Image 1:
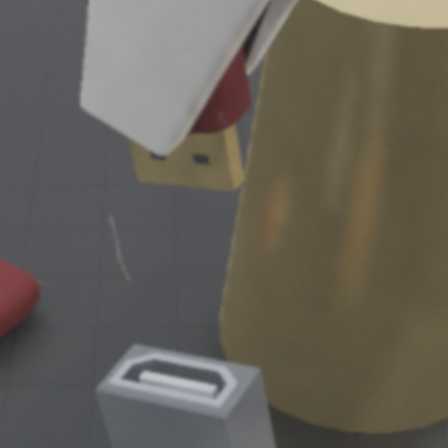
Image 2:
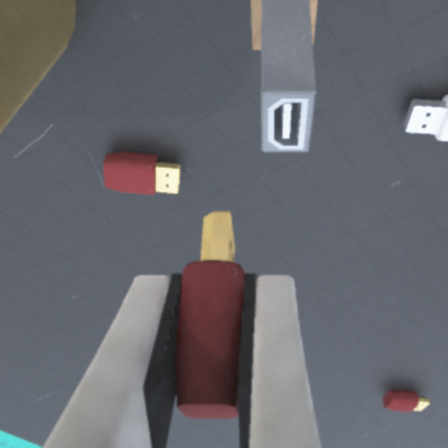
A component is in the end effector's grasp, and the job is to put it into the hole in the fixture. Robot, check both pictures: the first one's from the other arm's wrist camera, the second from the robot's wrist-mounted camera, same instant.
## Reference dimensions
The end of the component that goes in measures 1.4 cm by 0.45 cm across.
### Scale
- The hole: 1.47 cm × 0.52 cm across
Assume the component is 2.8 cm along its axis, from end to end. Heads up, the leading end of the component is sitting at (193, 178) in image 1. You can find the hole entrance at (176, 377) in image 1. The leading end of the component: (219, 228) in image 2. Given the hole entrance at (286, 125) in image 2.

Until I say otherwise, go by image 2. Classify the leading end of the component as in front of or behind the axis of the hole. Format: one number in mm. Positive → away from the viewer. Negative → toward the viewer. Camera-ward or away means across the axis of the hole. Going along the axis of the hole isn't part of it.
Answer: 0
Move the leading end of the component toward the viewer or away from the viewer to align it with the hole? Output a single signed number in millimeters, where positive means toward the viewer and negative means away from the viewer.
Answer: 0
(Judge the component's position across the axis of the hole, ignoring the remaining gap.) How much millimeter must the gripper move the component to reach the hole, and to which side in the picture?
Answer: 12 mm to the right
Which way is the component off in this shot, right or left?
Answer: It's off to the left.
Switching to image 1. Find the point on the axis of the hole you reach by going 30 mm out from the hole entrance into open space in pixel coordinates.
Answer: (128, 177)
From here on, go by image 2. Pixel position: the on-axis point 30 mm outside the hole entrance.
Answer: (290, 269)
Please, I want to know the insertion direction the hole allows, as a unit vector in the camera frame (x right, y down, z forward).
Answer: [0.00, -0.82, 0.57]
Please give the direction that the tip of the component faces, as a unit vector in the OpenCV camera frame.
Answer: [0.00, -0.82, 0.57]
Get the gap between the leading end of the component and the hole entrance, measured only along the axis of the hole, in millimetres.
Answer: 23 mm
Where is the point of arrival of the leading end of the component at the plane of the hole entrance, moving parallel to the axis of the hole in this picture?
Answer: (225, 123)
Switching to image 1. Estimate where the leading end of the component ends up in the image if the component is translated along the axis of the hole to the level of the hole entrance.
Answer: (223, 323)
